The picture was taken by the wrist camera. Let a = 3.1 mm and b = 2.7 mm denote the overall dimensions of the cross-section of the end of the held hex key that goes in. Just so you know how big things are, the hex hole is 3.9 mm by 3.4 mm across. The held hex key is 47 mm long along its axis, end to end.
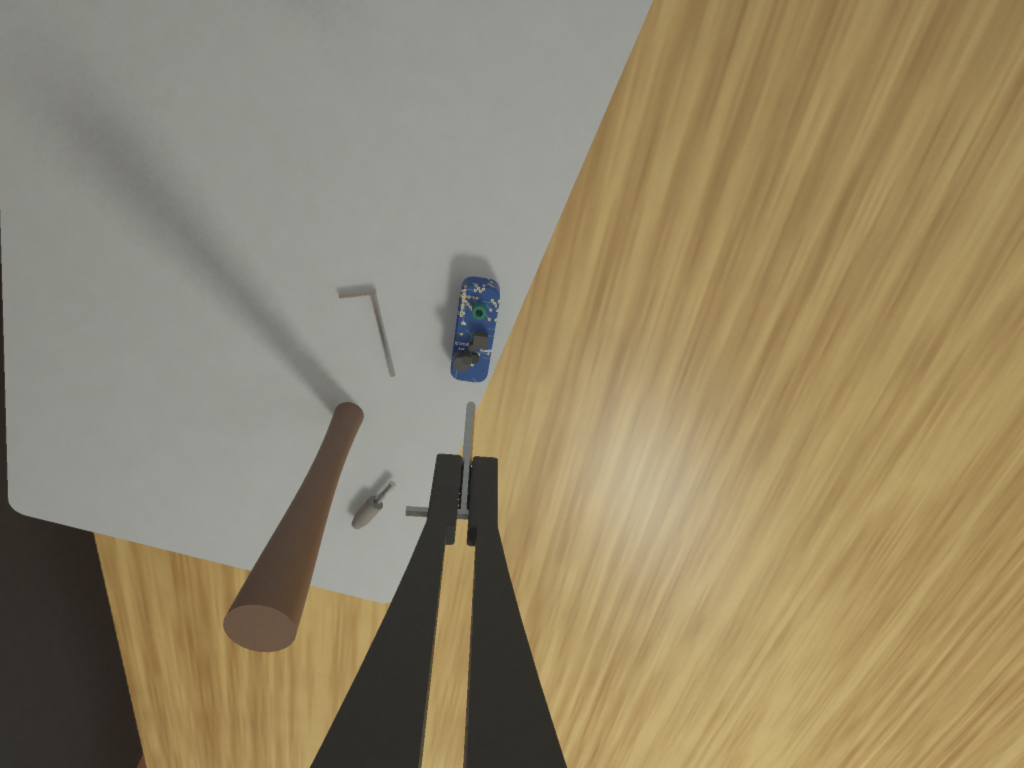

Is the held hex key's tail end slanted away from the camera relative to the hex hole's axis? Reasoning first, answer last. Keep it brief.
Leading end at (471, 404)
30 mm back along its center line: (466, 472)
If it were straight, that would be at (466, 457)
The difference has a component of 16.4 px away from the camera
At about 2.7 px/mm, that's 16.4 / 2.7 = 6.1 mm
Its tail end leans asin(6.1 / 30) = 12° that way, so its leading end points toward the camera
Final answer: Yes
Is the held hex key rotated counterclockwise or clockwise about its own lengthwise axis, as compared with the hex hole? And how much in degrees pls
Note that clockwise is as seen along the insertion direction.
Unclear from this view: probably between 13 degrees clockwise and 25 degrees counterclockwise. I'd look again from closer, or from another side.
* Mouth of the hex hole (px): (478, 313)
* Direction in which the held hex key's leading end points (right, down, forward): [0.00, -0.66, 0.75]
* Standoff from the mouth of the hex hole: 78.9 mm
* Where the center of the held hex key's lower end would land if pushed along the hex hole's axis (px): (478, 313)
